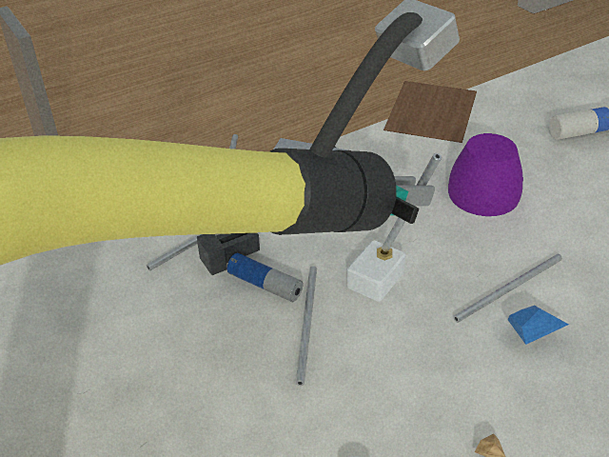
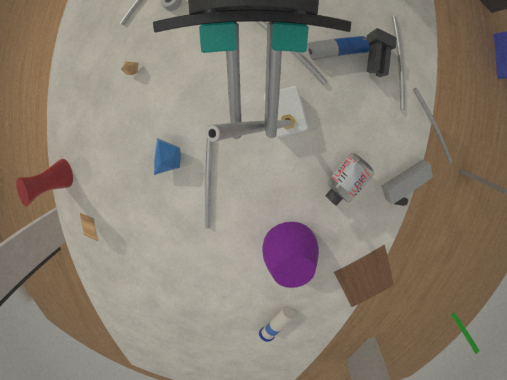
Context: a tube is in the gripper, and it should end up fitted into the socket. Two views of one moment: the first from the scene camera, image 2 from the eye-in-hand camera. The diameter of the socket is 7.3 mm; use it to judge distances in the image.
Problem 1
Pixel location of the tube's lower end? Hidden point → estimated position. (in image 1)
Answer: (385, 248)
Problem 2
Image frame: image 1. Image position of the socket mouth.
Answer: (384, 251)
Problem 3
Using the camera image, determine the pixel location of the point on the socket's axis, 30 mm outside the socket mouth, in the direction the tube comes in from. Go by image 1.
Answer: (386, 226)
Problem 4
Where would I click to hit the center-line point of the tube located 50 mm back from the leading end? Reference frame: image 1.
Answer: (403, 217)
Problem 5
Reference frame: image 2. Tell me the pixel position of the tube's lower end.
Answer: (288, 123)
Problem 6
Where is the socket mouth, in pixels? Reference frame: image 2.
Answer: (287, 121)
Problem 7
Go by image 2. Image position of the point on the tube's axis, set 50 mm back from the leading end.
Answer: (273, 124)
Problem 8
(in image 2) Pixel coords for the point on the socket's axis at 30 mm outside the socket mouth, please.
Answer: (291, 122)
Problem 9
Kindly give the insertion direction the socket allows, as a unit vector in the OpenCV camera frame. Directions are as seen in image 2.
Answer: [0.05, -0.34, 0.94]
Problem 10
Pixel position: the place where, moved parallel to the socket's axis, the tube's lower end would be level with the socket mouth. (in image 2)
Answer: (288, 123)
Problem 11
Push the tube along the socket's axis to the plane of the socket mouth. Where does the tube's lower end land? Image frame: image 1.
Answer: (385, 250)
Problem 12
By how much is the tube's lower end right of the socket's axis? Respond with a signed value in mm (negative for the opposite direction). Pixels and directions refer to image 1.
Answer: 1
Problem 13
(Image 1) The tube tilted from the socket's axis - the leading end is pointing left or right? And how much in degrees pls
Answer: left, 15 degrees
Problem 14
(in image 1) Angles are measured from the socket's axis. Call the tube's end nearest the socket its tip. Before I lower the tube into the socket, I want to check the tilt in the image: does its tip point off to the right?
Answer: No
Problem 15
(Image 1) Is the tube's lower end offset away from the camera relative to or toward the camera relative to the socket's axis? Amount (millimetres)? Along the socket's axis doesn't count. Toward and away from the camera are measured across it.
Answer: away, 1 mm
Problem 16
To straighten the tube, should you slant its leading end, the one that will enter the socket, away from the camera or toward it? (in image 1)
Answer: toward
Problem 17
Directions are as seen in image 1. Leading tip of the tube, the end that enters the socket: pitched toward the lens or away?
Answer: Away
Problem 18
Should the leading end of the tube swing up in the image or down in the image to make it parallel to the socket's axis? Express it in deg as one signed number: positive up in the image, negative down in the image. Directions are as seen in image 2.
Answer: -1
